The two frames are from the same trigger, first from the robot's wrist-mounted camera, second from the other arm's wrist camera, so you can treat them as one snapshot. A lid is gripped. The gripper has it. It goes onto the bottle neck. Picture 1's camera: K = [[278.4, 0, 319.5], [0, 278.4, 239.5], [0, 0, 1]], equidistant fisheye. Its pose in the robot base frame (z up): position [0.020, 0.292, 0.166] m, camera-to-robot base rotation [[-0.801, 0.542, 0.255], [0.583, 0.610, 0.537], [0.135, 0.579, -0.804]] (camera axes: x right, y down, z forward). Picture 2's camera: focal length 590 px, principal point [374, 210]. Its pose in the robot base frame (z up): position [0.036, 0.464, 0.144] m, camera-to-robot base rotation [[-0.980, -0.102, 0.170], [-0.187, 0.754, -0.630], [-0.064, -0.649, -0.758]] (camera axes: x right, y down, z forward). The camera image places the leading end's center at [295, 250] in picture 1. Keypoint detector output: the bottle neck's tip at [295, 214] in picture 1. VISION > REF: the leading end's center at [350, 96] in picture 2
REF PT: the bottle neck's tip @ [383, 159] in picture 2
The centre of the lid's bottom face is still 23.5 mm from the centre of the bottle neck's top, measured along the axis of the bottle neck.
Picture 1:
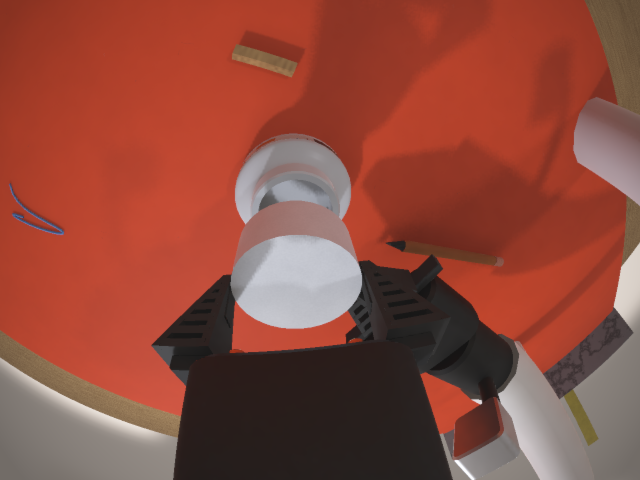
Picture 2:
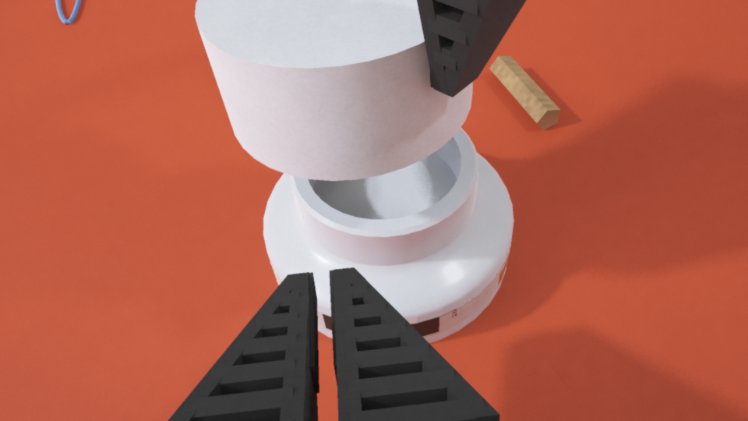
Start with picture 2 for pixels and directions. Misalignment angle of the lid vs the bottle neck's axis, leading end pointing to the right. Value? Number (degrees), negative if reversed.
1
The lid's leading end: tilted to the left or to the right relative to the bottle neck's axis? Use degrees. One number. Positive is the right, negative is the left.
1
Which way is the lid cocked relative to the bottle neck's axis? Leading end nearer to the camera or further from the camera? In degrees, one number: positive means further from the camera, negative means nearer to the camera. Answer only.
-2
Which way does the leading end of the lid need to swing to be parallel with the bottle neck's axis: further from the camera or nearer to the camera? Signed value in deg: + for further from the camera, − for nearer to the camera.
2
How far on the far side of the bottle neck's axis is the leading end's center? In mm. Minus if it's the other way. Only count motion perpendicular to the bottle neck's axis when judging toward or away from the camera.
-3
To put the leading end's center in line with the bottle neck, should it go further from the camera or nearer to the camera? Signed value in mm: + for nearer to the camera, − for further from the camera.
-3
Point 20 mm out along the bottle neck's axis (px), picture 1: [298, 234]
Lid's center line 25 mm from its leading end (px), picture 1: [296, 287]
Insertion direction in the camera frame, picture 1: [-0.14, -0.58, 0.80]
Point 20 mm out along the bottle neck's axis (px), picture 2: [378, 99]
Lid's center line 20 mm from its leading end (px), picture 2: [338, 16]
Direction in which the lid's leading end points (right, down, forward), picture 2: [0.09, 0.67, 0.74]
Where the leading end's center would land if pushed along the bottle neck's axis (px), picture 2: [359, 169]
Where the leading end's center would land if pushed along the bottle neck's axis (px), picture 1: [292, 224]
